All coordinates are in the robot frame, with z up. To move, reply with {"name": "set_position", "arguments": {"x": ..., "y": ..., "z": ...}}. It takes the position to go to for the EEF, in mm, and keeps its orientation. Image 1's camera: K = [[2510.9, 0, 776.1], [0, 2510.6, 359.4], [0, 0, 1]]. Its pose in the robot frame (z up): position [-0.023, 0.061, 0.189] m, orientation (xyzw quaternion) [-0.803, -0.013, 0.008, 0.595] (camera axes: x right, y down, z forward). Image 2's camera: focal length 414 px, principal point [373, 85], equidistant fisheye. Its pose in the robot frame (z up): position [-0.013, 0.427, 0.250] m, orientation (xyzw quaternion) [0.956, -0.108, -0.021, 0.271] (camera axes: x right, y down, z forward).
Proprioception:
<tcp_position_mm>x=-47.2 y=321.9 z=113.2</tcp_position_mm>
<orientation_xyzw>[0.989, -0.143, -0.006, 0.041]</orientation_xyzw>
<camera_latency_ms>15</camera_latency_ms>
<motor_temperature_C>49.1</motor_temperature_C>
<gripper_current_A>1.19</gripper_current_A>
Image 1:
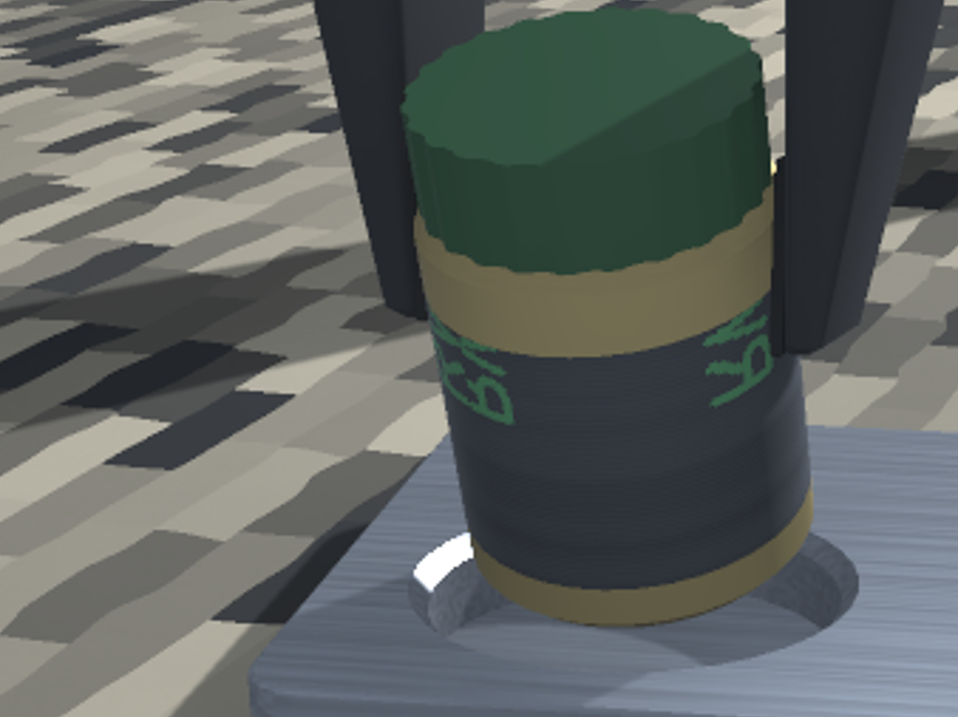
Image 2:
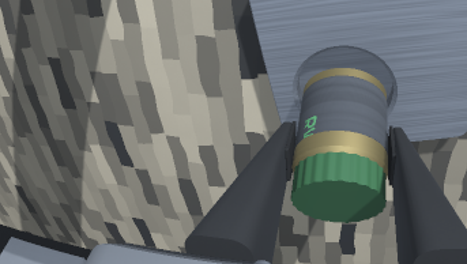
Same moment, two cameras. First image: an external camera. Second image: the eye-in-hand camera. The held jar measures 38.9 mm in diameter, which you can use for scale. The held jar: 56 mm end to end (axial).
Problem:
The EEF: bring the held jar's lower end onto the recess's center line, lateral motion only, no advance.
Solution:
{"name": "set_position", "arguments": {"x": -48.1, "y": 319.5, "z": 113.2}}
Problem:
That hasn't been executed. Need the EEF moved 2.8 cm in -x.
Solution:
{"name": "set_position", "arguments": {"x": -75.2, "y": 321.9, "z": 113.2}}
